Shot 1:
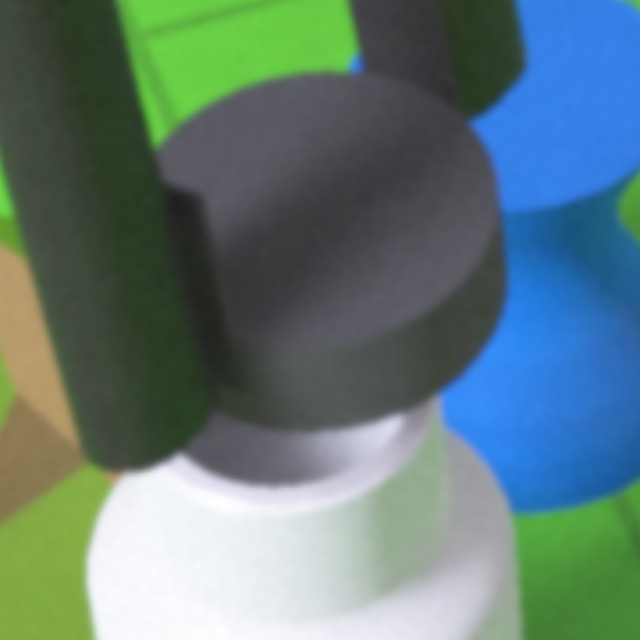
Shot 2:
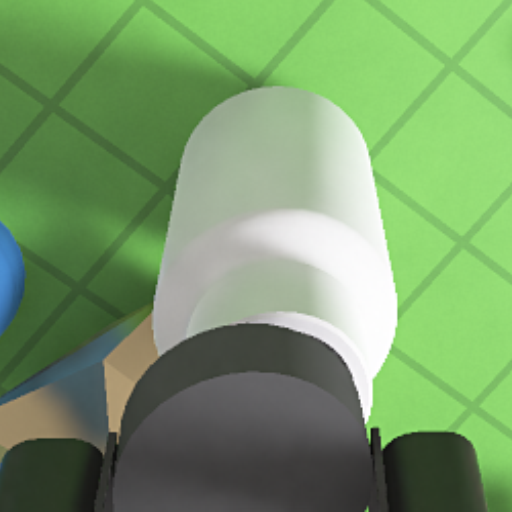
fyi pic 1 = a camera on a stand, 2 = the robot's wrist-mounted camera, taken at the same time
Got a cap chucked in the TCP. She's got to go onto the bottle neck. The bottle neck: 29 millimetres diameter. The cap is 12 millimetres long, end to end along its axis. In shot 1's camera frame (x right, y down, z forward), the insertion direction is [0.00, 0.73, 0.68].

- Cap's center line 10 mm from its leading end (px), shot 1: [316, 220]
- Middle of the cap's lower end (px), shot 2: [243, 430]
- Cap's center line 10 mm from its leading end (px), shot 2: [245, 476]
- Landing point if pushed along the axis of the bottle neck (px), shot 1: [334, 368]
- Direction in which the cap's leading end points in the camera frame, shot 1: [0.03, 0.70, 0.71]
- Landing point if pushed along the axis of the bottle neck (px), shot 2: [245, 386]
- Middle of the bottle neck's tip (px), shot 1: [283, 390]
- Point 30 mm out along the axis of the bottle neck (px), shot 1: [258, 165]
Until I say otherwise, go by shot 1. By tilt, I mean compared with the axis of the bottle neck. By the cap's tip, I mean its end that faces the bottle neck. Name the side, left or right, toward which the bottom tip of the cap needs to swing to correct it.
left
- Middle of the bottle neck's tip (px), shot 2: [276, 401]
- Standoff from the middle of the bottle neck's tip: 10 mm
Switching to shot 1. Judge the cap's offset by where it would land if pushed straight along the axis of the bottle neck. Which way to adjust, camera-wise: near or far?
Near.
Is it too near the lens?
No
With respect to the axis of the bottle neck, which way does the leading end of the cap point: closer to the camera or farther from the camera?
Farther
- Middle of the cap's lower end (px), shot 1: [327, 292]
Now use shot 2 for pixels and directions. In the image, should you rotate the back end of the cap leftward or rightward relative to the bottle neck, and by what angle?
Leftward, 3°
